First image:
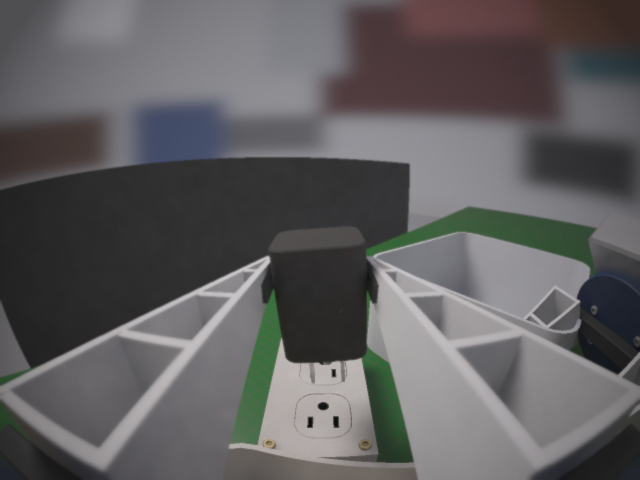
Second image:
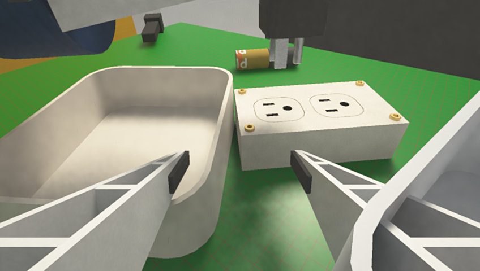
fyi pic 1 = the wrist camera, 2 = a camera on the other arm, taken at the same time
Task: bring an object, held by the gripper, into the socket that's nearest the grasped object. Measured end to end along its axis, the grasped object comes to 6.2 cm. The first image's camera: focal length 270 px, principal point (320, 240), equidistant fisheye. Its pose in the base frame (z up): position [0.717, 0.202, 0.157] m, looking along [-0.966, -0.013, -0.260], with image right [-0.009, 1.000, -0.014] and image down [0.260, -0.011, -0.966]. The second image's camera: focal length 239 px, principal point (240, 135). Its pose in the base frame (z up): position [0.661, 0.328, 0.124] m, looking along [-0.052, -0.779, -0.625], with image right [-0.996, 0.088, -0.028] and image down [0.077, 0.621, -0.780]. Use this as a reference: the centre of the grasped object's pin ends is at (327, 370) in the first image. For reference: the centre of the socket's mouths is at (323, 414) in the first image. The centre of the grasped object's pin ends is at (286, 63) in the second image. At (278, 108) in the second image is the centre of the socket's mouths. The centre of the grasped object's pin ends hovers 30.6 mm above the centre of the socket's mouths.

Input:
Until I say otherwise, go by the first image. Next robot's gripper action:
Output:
Tilt the object's rear end 3 degrees to the right, pivoting on its bottom. Move the object 2 mm to the left and 2 mm toward the viewer. Then slide it straight in.
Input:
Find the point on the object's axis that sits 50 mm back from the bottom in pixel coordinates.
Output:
(319, 268)
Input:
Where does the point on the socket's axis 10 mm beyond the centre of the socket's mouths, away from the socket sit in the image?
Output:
(323, 402)
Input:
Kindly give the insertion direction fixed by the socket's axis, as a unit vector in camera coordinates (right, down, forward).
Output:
[0.01, 0.97, 0.26]
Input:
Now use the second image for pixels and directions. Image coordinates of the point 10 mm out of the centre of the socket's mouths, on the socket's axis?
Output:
(279, 94)
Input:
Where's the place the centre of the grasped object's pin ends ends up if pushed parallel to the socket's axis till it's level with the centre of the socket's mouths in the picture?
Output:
(281, 110)
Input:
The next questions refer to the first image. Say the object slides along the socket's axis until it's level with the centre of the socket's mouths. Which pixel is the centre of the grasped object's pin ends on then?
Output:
(327, 411)
